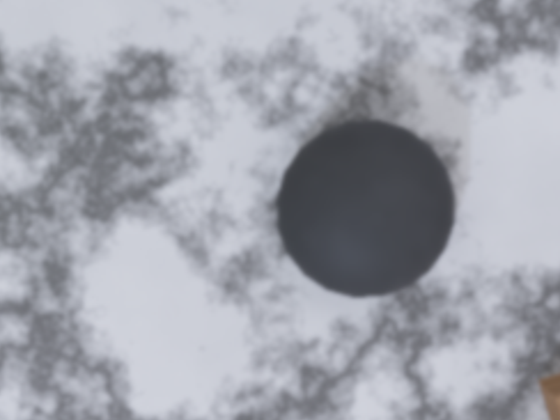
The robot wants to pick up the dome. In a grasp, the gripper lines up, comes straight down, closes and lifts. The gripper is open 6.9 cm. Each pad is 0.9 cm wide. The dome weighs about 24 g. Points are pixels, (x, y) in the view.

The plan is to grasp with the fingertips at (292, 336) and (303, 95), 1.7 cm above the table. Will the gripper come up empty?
Yes.
